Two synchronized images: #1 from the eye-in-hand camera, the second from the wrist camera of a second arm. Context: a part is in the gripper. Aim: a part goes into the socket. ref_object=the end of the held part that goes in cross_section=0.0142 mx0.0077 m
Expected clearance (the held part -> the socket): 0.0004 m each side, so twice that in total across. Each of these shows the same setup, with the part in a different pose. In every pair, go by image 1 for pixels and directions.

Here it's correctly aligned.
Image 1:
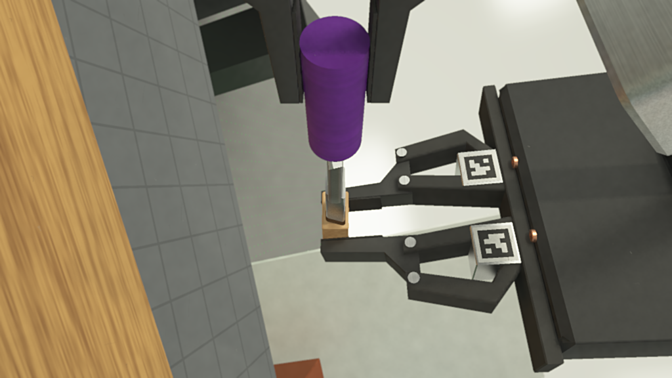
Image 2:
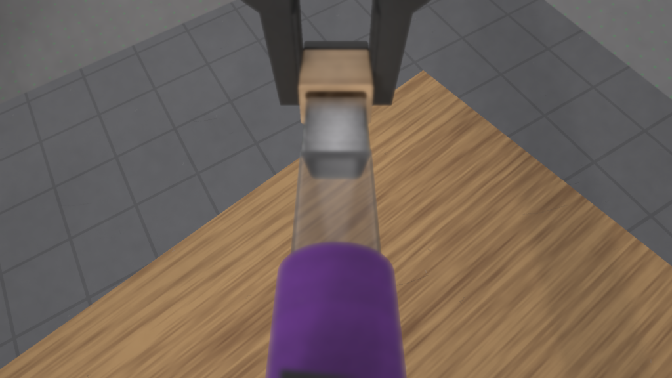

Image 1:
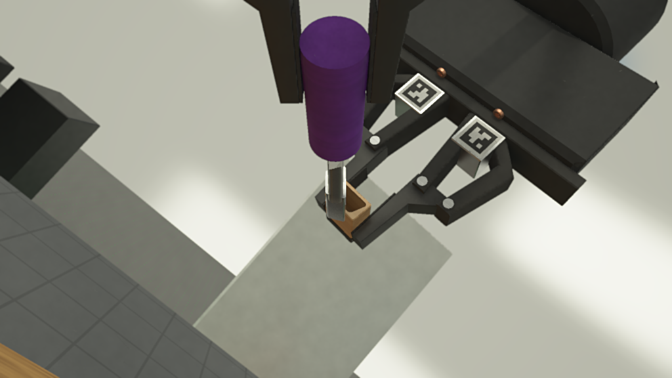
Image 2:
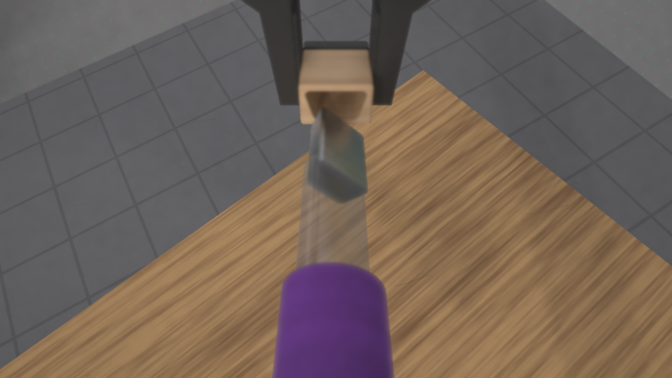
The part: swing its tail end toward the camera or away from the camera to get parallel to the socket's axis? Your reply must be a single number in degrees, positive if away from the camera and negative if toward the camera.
0

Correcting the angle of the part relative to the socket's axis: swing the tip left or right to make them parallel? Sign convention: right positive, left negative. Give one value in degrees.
0

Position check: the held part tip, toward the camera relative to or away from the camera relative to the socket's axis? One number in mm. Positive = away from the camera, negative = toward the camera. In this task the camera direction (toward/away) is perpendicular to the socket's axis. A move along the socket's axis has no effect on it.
-4

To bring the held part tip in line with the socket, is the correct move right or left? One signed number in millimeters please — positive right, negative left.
5

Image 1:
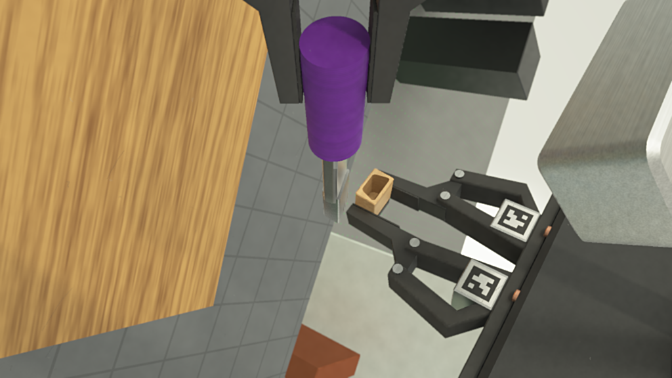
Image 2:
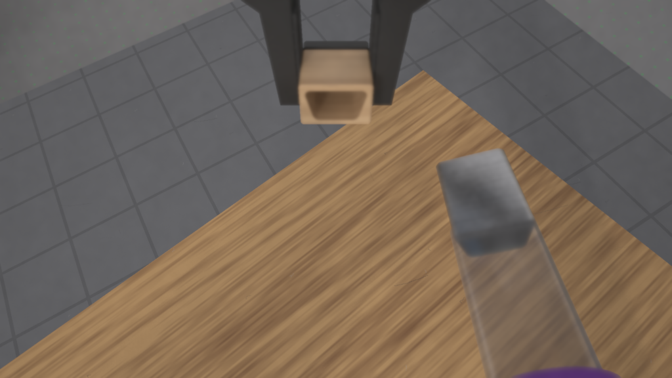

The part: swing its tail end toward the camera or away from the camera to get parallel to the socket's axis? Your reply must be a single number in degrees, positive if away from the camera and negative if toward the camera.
0

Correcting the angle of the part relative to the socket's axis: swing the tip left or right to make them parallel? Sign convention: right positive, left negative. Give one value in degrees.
0

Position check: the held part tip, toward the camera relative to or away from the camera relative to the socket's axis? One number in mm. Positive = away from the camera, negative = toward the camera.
-24

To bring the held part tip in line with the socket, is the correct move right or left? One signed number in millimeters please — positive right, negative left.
17

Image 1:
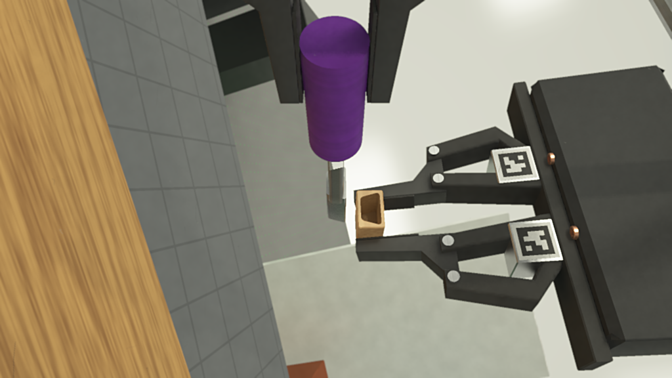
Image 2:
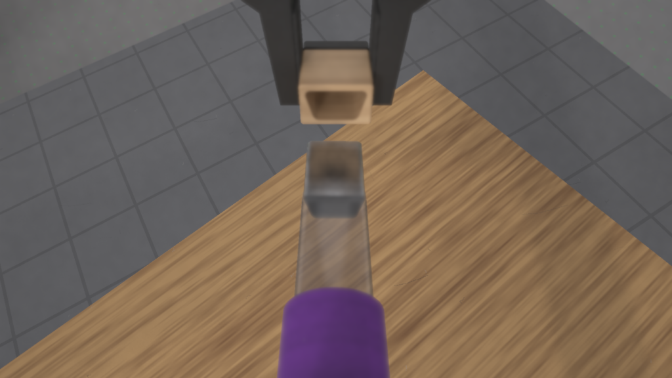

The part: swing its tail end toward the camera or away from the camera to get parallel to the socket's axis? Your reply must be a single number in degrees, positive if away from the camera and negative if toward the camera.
0

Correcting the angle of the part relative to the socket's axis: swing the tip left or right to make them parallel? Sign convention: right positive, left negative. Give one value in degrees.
0

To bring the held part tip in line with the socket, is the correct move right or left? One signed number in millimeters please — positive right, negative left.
14
